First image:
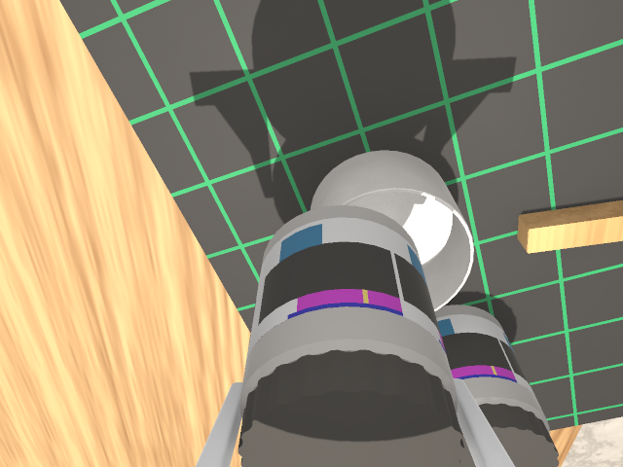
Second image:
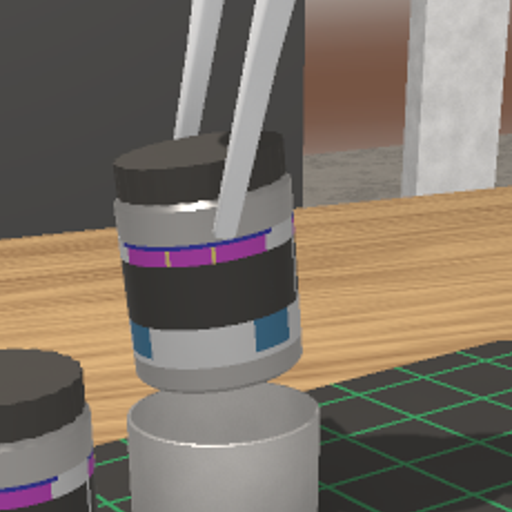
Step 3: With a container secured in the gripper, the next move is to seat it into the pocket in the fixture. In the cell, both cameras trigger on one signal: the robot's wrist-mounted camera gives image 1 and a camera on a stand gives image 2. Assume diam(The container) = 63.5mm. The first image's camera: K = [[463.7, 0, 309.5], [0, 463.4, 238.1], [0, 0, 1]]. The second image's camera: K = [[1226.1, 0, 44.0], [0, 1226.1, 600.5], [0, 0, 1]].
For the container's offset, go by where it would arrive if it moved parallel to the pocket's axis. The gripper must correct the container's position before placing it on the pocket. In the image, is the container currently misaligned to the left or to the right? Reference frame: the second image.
To the left

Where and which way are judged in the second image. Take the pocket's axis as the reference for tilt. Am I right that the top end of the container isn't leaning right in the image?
Yes

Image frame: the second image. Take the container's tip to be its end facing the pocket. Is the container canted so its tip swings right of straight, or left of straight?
Right

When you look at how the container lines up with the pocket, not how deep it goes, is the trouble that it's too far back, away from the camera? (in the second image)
Yes
